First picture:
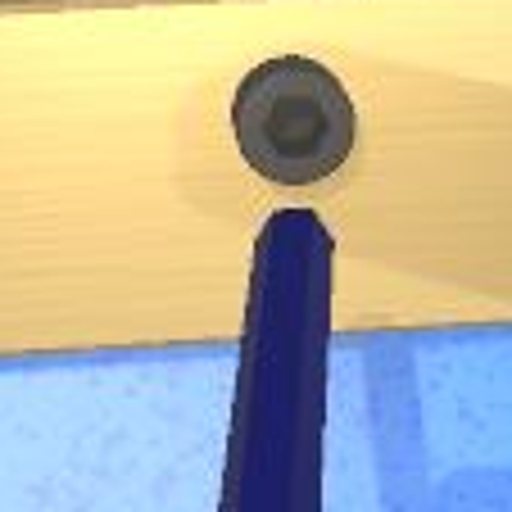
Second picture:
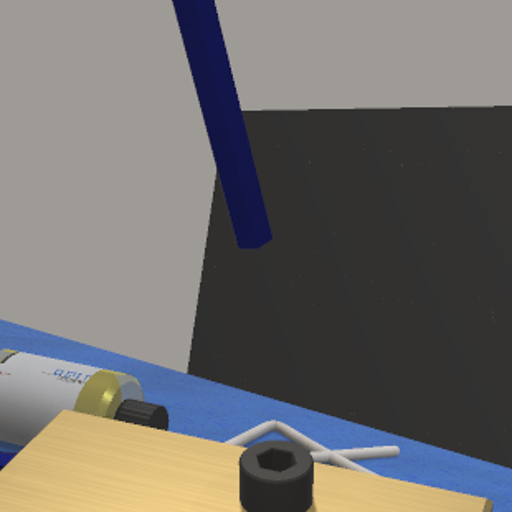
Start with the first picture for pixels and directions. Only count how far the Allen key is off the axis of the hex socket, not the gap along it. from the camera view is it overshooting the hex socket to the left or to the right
to the left
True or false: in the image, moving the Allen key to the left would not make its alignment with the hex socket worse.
False
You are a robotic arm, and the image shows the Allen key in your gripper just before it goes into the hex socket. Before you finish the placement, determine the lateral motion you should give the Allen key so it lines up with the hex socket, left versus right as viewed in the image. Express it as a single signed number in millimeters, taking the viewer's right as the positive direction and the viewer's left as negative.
+4 mm
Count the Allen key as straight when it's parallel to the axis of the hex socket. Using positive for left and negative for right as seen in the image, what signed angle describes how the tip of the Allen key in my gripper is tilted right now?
-8.0°
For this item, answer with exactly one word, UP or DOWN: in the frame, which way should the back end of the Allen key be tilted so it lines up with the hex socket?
UP
